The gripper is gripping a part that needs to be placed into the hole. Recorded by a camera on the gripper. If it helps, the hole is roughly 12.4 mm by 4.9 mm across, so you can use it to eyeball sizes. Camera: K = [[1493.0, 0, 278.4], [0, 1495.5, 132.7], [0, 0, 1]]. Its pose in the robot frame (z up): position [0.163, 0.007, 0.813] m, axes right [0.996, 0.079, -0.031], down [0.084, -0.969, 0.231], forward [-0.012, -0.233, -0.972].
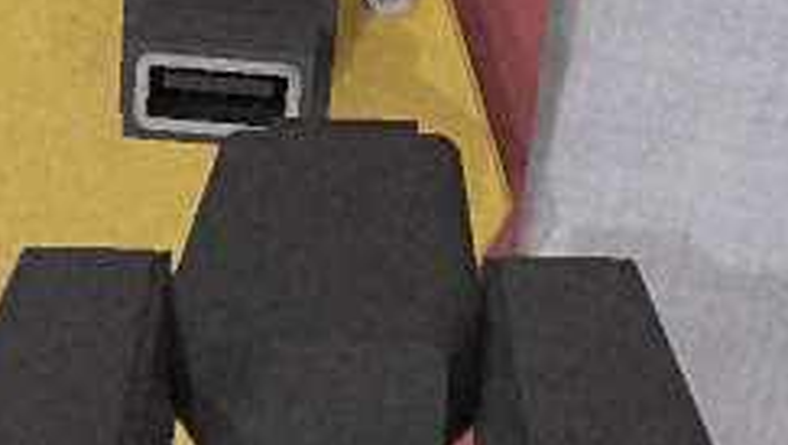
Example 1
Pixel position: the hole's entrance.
(216, 96)
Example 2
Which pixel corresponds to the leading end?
(343, 143)
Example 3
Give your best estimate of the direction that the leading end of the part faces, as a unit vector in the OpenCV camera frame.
[0.07, -0.30, 0.95]
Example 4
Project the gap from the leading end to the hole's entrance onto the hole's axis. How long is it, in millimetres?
9.8 mm
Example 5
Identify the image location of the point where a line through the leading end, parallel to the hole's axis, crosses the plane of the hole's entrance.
(343, 108)
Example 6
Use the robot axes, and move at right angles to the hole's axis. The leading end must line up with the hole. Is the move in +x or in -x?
-x
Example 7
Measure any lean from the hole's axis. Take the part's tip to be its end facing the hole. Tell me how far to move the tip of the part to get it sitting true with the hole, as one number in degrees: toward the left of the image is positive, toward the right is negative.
2°
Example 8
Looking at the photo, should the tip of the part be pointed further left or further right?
It should be pointed further left.
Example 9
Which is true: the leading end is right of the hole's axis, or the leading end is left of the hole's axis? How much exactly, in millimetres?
11.2 mm right
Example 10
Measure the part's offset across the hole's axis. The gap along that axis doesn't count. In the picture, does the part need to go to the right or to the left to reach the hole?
It needs to go to the left.
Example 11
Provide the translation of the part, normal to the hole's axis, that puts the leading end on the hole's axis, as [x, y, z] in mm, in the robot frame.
[-11.2, 0.1, 0.0]
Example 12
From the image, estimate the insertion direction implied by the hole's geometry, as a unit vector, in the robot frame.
[0.00, 0.08, -1.00]
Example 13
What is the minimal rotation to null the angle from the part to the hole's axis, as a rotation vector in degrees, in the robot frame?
[0, 2, 0]
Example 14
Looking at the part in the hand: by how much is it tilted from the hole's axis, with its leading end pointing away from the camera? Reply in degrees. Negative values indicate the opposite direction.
0
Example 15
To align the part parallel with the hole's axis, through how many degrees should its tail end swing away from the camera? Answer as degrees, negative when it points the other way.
0
